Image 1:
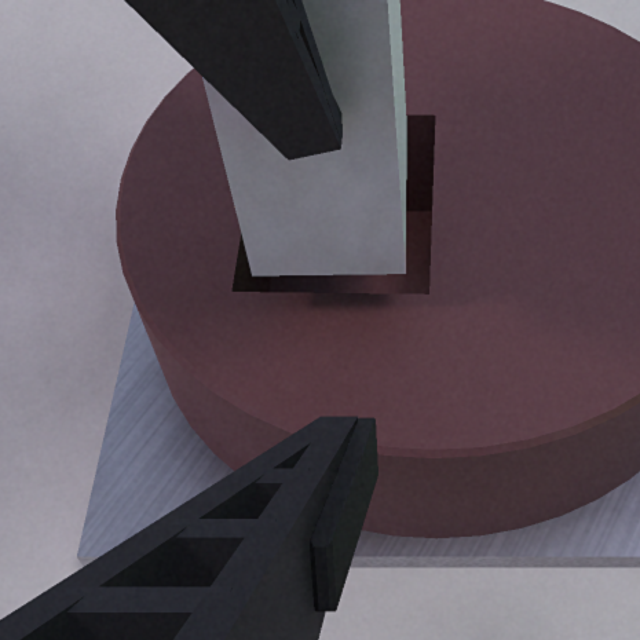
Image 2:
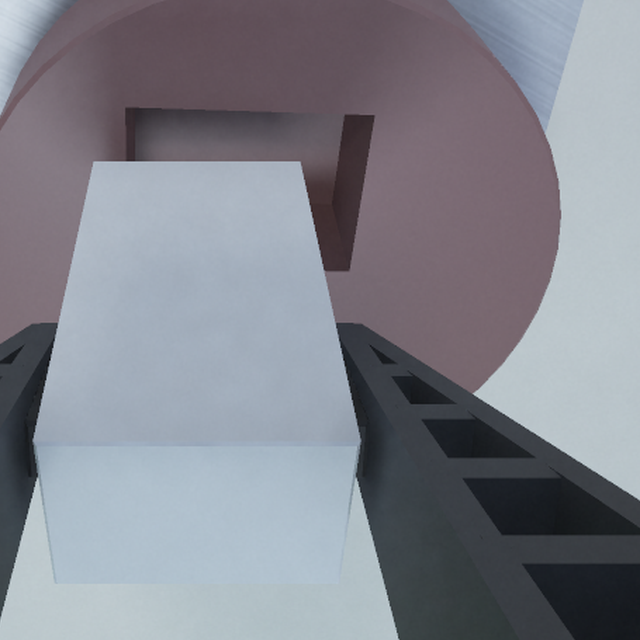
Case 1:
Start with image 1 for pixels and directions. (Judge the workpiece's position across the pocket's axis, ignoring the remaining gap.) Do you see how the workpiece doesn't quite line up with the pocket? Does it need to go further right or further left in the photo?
It needs to go further right.

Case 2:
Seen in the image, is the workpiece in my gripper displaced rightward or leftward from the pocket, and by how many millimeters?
Leftward, 0.8 mm

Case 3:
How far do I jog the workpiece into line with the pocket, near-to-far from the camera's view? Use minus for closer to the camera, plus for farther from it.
+7.1 mm

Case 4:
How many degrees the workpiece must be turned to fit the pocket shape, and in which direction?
2° clockwise

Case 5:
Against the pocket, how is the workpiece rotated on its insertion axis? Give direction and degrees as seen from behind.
Anticlockwise 2°

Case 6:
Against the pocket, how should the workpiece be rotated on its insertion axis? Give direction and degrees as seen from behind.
Clockwise 2°
